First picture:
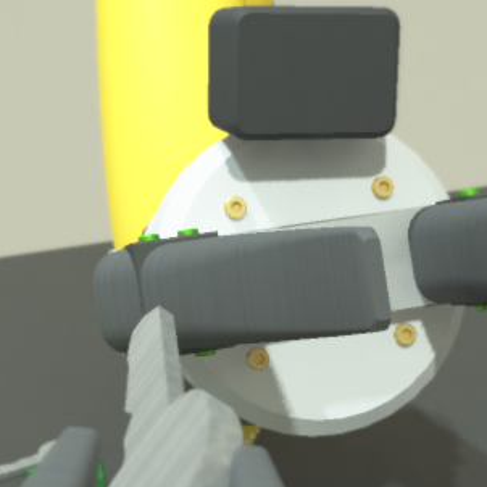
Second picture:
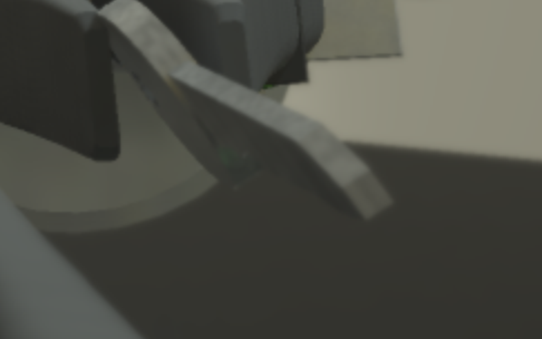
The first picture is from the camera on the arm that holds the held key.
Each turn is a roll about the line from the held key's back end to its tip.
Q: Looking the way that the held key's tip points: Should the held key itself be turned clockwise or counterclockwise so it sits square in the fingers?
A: Counterclockwise

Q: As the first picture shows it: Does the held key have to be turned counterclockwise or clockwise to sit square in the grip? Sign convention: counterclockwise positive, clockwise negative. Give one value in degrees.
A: 29

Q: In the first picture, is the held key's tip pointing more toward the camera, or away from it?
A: Away

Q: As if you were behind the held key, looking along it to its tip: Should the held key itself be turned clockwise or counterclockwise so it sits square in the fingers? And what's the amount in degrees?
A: Counterclockwise, 29 degrees

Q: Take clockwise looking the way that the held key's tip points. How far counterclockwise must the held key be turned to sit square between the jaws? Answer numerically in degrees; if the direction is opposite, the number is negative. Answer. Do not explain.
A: 29
